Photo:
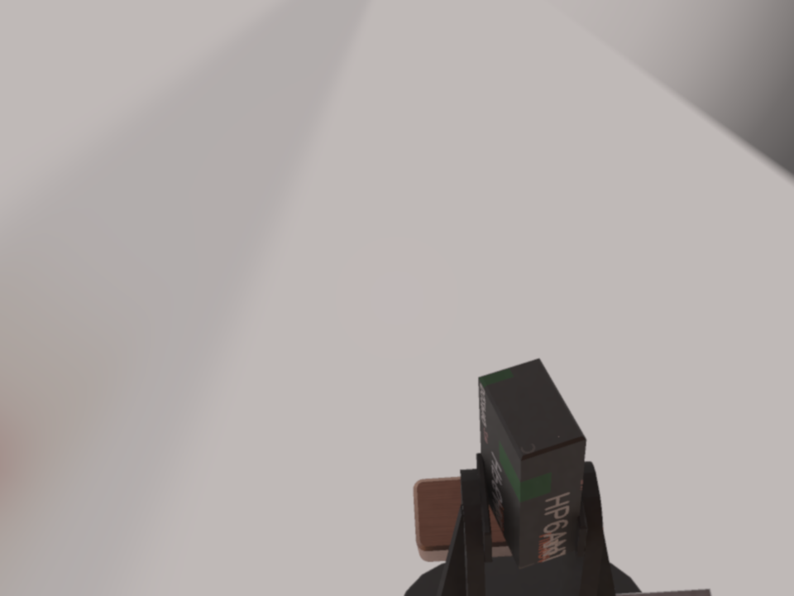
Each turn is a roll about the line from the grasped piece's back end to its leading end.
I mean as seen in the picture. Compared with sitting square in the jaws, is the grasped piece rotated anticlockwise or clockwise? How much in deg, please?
16.9 degrees anticlockwise
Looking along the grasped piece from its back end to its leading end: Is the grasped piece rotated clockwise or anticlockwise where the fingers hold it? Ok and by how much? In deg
16.9 degrees clockwise
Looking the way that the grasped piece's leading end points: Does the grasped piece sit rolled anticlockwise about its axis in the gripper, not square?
No
